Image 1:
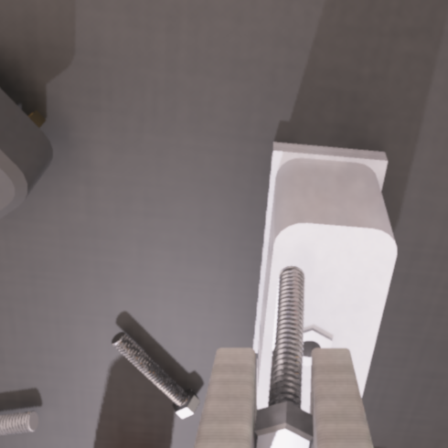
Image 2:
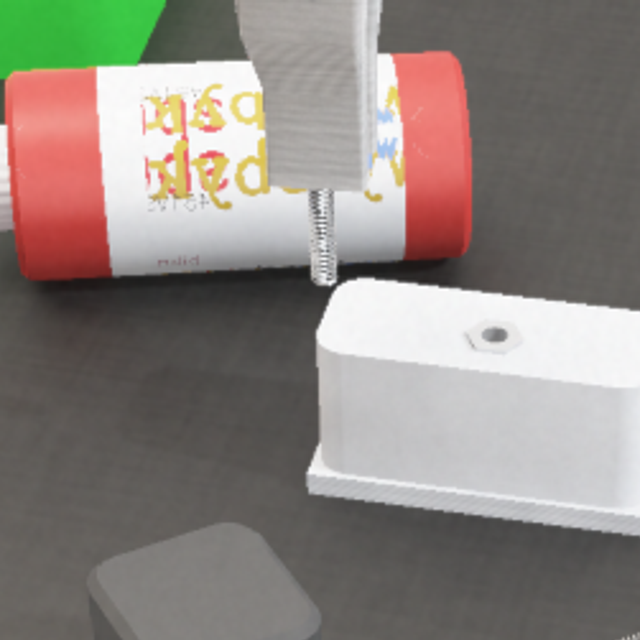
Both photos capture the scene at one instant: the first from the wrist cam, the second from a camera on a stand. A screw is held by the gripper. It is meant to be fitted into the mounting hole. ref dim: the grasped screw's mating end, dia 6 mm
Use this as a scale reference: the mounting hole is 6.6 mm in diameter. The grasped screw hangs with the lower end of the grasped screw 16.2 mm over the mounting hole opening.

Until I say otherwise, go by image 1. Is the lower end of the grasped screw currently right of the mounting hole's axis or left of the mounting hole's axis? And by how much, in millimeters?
3.6 mm left
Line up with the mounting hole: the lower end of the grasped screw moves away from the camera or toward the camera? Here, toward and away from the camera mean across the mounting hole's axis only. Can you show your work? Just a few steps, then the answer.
Image 1: leading end at [291, 275], mounting hole at [309, 348]
Image 2: leading end at [324, 279], mounting hole at [494, 334]
Let g be the gap along the axis, d the offset away from image 1's camera, and s the offset to the right in image 1
s ≈ -3.6 mm
In image 1 it looks -16.1 mm out along the axis: 0.71 g + 0.7 d + 0.01 s = -16.1
In image 2 it looks -39.3 mm across the axis (right is positive): 1.0 d + 0.03 s = -39.3
Solving: g = 16.0 mm, d = -39.2 mm
Final answer: away
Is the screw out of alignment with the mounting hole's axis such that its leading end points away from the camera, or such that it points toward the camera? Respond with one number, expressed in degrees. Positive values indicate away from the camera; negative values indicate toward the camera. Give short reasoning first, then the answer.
Leading end at [291, 275]
30 mm back along its center line: [286, 379]
If it were straight, that would be at [294, 379]
The difference has a component of 0.4 px toward the camera
At about 3.88 px/mm, that's 0.4 / 3.88 = 0.1 mm
Its rear end leans asin(0.1 / 30) = 0° that way
Final answer: 0
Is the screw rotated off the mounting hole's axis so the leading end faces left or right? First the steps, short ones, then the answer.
Leading end at [291, 275]
30 mm back along its center line: [286, 379]
If it were straight, that would be at [294, 379]
The difference has a component of 7.9 px left
At about 5.55 px/mm, that's 7.9 / 5.55 = 1.4 mm
Its rear end leans asin(1.4 / 30) = 3° that way, so its leading end points right
Final answer: right
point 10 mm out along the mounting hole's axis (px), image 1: [310, 376]
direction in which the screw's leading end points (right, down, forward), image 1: [0.05, -0.52, 0.86]
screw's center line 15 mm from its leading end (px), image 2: [322, 225]
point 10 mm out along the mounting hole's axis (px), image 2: [495, 299]
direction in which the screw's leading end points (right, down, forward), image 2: [-0.03, 0.73, 0.68]
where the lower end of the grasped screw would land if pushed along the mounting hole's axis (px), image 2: [326, 337]
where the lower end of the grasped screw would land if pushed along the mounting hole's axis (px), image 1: [291, 234]
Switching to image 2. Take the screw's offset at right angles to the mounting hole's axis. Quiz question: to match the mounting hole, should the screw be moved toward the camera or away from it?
Away from it
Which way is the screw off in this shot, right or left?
It's off to the left.
